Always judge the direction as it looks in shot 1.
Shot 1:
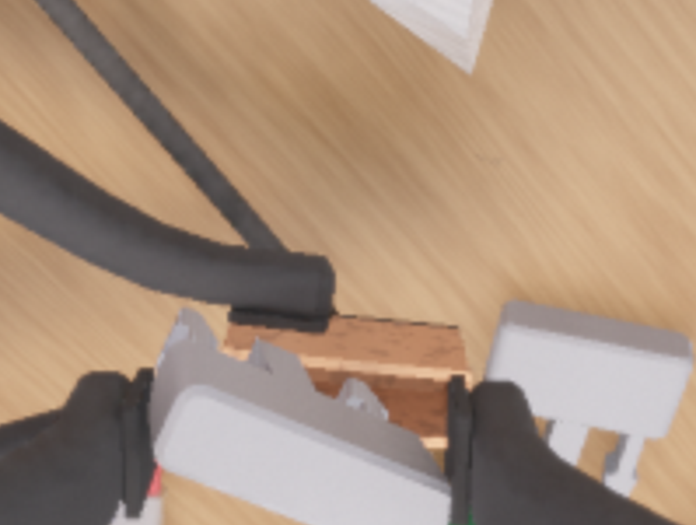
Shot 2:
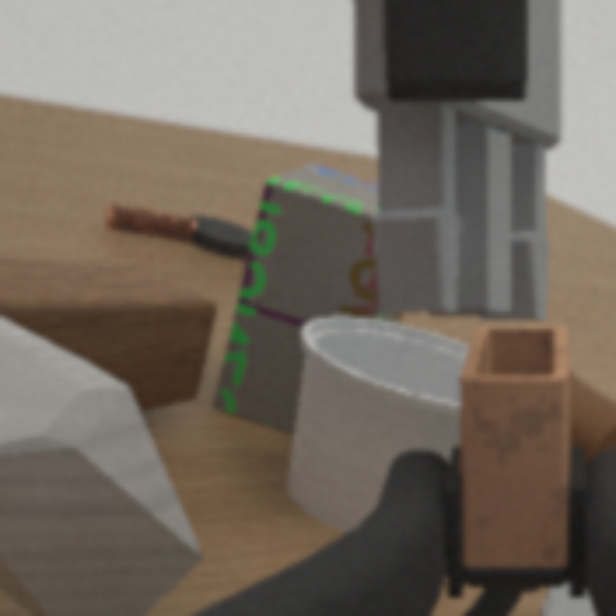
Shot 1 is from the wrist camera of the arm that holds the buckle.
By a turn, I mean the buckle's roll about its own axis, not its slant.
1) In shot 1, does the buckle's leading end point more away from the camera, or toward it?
Away
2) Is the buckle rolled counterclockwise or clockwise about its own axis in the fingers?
Clockwise
